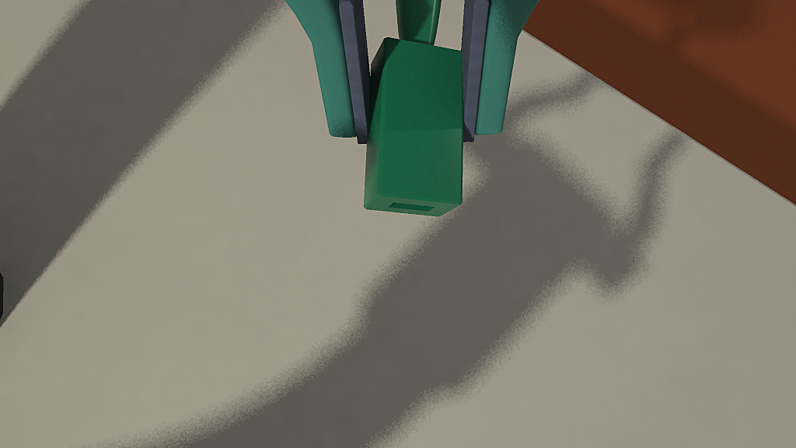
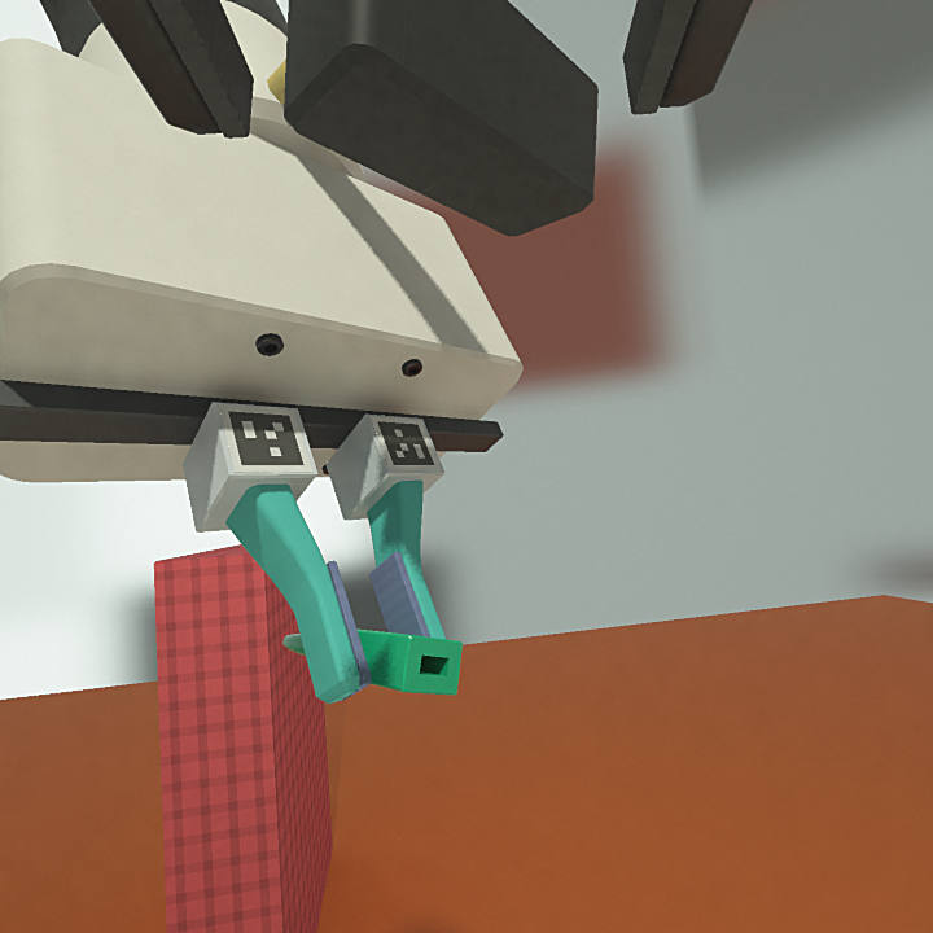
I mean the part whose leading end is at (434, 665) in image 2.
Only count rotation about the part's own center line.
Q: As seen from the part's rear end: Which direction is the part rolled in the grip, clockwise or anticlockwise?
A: Anticlockwise
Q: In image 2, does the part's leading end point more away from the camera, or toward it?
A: Toward
